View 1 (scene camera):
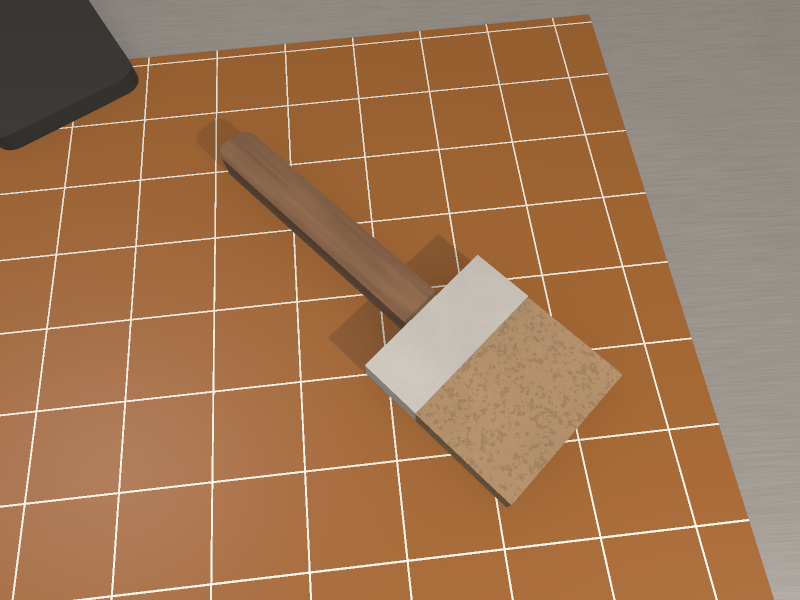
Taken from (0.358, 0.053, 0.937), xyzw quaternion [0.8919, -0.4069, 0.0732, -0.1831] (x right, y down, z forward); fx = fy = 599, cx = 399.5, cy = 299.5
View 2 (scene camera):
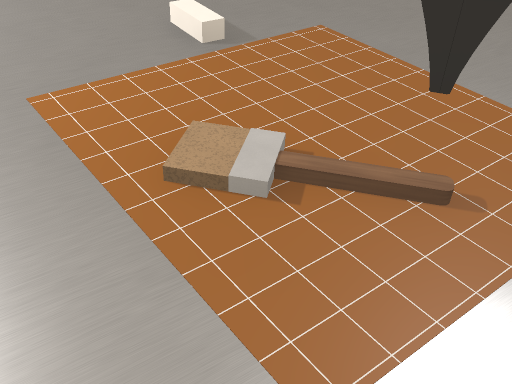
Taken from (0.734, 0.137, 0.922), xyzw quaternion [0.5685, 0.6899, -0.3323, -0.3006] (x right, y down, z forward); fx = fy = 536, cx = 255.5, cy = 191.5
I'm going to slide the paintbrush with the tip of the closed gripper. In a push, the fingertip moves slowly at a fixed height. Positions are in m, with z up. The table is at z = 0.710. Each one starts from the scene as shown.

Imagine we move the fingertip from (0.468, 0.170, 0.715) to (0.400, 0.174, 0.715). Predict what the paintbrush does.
It slides, and turns counterclockwise by about 25° (seen from above).

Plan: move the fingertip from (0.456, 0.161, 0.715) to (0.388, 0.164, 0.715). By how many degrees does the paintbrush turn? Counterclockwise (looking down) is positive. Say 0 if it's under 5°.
32

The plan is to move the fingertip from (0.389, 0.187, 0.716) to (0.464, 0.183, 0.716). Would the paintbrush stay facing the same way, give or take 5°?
No.

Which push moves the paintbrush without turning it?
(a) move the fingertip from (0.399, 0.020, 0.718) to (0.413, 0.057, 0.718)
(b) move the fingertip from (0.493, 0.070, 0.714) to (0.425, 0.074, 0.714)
(a)

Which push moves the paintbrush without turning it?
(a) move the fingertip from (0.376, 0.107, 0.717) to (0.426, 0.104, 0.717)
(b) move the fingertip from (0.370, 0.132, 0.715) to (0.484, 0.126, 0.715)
(a)

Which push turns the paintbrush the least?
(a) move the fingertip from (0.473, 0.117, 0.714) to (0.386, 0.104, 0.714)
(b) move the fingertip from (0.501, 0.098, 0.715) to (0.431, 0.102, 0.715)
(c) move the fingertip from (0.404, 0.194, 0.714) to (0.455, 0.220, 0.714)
(b)

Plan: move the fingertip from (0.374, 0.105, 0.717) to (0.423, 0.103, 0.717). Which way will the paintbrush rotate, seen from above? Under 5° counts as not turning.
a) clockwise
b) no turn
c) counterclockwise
b

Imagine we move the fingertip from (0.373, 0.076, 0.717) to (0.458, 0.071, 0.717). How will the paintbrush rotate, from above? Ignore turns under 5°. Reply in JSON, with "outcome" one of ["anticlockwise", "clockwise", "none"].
{"outcome": "anticlockwise"}

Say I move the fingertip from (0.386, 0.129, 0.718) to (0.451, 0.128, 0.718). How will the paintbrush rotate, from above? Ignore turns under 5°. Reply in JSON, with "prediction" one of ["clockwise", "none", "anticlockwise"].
{"prediction": "clockwise"}

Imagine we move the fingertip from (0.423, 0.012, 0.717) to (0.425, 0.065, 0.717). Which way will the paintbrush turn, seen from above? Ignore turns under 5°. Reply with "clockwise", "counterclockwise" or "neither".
neither
